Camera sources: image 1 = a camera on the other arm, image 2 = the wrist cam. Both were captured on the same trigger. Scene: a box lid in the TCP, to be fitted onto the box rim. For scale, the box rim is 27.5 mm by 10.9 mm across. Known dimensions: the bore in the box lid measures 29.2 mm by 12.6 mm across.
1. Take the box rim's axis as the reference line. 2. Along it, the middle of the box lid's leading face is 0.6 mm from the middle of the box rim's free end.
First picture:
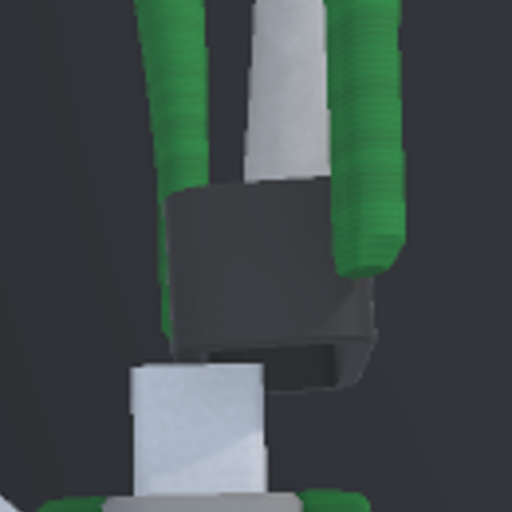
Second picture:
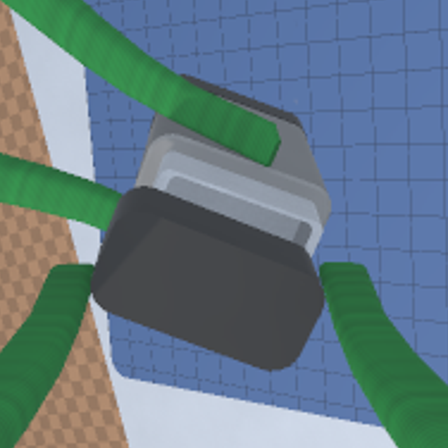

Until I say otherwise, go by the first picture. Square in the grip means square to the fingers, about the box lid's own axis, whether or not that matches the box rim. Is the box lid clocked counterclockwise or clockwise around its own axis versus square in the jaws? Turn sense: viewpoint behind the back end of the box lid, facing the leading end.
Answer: clockwise
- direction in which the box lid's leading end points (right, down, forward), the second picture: [0.00, -0.33, 0.94]
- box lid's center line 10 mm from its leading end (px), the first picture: (267, 264)
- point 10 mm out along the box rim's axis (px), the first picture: (196, 276)
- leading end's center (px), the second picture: (206, 261)
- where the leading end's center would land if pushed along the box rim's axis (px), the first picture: (274, 378)

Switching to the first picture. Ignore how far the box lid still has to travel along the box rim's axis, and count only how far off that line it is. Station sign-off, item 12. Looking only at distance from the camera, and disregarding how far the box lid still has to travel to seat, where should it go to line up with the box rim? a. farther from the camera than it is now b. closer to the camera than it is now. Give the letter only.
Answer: a

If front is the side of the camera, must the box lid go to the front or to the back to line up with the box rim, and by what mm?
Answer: To the back, 1.9 mm.

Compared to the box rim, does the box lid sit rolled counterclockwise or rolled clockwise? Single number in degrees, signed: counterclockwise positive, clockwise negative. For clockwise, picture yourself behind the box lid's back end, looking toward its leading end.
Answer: -2

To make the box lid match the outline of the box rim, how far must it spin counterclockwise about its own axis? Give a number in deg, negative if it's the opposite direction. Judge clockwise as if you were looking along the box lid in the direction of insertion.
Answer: +2
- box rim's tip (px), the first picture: (199, 383)
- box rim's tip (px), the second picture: (232, 226)

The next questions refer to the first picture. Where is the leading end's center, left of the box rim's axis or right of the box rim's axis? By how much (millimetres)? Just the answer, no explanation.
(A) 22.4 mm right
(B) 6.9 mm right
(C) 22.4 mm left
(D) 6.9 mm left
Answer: B

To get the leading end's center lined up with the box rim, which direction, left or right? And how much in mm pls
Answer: left, 6.9 mm
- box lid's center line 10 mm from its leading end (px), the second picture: (207, 285)
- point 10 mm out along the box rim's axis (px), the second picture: (234, 249)

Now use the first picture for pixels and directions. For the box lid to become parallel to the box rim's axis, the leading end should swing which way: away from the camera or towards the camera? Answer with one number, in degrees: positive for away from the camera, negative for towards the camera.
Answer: +1

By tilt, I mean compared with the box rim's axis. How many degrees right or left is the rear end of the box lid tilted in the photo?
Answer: 2° left.
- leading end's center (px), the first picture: (274, 371)
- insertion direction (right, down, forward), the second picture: [0.03, -0.35, 0.94]
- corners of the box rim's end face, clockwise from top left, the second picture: (162, 166), (326, 225), (299, 284), (140, 228)
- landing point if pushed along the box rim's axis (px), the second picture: (206, 259)
